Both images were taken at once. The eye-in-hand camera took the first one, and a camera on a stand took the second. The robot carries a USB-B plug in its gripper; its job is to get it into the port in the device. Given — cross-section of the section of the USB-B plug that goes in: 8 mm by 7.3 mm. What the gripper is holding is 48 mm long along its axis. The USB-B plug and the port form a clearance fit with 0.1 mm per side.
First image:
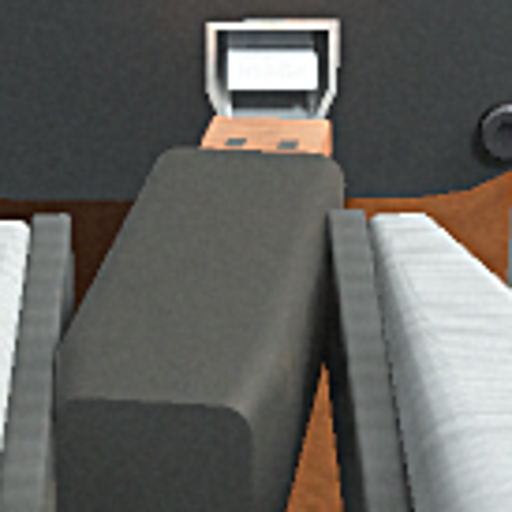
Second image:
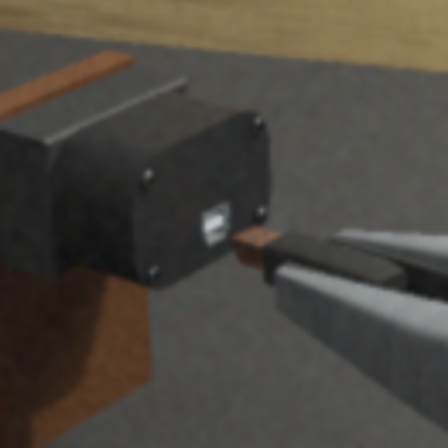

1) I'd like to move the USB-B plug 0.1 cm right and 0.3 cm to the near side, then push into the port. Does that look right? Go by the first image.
Not yet. Swing the USB-B plug's back end 8.8 deg right and 4.4 deg to the far side, pivoting on its tip. Then make that move, and slide it straight in.
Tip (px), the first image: (272, 167)
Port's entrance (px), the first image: (271, 78)
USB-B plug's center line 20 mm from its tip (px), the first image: (232, 274)
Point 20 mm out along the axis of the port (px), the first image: (282, 188)
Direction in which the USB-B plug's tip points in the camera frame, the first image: [0.15, -0.38, 0.91]
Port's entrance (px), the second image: (216, 224)
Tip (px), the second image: (245, 245)
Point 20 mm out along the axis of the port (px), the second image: (281, 243)
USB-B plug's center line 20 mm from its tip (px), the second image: (303, 265)
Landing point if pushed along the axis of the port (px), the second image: (215, 236)
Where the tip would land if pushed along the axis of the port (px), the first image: (268, 118)
